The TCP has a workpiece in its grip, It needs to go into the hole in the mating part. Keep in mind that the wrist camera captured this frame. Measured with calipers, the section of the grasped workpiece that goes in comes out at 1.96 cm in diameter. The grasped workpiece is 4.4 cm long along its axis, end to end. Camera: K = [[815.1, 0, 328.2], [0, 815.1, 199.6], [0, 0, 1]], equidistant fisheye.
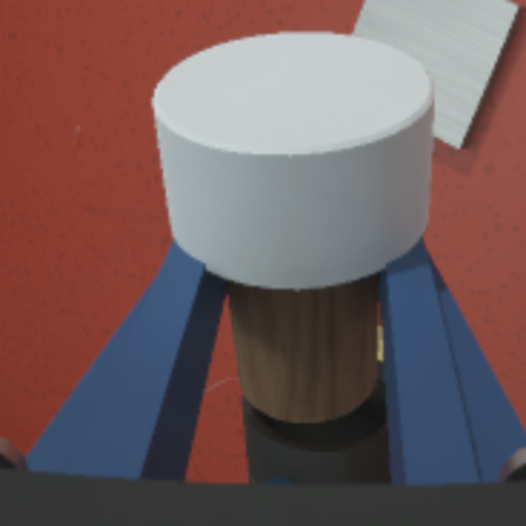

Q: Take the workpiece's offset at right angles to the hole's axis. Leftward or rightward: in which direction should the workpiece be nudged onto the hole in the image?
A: Rightward
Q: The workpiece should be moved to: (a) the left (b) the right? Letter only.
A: b
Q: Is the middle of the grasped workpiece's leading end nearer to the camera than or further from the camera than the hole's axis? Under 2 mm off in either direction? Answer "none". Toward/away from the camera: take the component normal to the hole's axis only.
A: Nearer
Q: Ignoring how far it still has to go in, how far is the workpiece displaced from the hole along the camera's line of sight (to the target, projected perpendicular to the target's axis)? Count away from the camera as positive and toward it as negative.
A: -3.4 mm
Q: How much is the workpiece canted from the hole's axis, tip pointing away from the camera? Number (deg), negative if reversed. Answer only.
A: 8.0
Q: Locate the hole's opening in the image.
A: (325, 395)
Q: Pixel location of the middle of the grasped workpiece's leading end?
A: (307, 371)
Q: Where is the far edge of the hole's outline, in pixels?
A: (324, 356)
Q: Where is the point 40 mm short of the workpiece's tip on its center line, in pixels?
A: (294, 114)
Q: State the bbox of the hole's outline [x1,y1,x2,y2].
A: [258, 356, 392, 440]
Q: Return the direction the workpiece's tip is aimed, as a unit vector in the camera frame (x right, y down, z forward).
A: [0.02, 0.84, 0.54]
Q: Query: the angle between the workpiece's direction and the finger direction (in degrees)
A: 81.9°
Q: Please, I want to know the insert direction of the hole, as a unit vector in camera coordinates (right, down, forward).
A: [0.01, 0.91, 0.42]
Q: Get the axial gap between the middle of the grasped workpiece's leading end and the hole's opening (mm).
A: 7.2 mm
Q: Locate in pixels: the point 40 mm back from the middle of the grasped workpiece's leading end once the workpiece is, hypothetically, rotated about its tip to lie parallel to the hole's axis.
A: (301, 96)
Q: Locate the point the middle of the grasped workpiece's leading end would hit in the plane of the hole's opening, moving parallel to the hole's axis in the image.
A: (308, 410)
